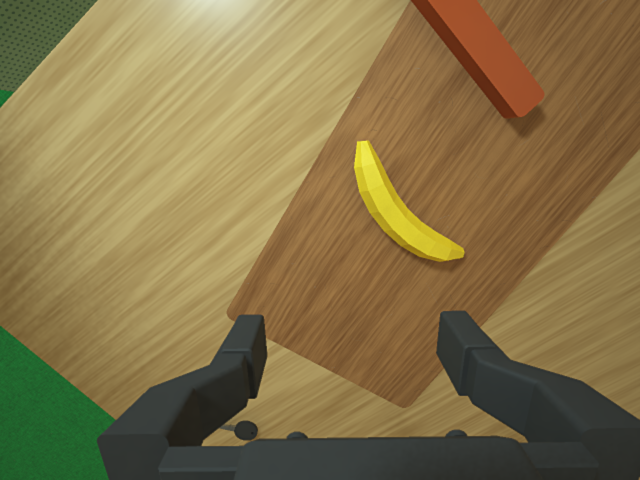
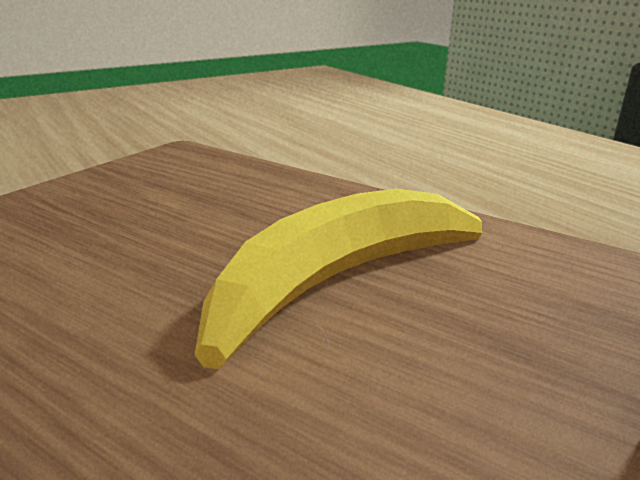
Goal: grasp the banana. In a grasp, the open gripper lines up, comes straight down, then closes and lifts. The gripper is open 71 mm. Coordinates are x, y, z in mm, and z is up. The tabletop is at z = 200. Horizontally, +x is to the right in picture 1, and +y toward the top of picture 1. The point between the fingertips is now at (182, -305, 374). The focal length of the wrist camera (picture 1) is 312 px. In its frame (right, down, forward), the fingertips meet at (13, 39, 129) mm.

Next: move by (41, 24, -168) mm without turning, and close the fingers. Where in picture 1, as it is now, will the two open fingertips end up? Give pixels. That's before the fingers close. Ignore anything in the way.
(342, 203) and (420, 201)

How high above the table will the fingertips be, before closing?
6 mm

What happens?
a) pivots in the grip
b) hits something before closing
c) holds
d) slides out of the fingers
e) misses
c
